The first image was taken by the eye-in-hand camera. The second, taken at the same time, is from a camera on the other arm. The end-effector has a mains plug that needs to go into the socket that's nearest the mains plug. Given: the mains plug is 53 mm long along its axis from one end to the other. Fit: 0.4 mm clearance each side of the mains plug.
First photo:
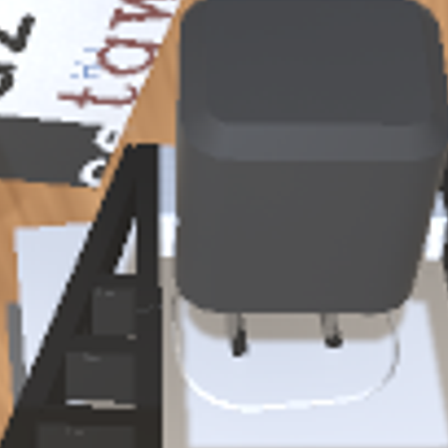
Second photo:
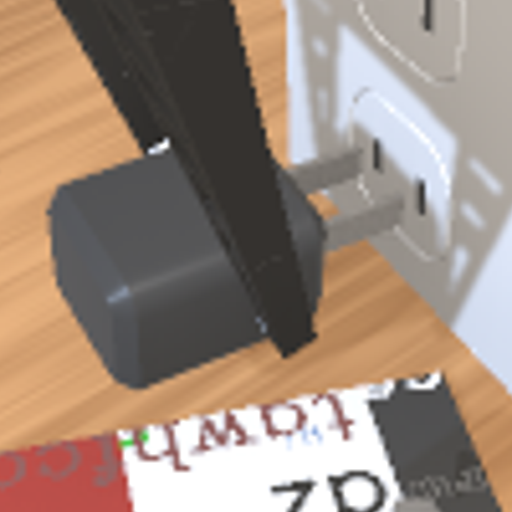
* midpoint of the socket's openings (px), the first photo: (283, 329)
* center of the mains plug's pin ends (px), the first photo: (278, 318)
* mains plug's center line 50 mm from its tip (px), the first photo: (313, 73)
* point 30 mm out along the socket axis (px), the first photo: (302, 196)
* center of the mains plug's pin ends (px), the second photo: (380, 183)
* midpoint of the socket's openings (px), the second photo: (399, 175)
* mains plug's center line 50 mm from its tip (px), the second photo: (97, 288)
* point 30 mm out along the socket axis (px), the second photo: (237, 236)
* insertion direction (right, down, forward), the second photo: [0.89, -0.36, 0.30]
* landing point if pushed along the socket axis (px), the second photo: (403, 174)
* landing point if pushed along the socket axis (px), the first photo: (276, 336)
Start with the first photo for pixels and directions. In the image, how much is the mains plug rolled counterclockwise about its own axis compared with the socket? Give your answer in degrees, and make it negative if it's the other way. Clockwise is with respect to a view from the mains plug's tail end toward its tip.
-6.6
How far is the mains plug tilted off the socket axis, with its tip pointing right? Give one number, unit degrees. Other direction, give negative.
-0.1
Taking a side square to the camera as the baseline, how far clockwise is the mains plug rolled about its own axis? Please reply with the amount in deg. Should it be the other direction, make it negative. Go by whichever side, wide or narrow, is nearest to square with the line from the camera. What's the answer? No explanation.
-9.3
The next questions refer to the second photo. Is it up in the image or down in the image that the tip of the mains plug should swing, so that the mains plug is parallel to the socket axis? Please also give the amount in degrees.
up, 0.3°
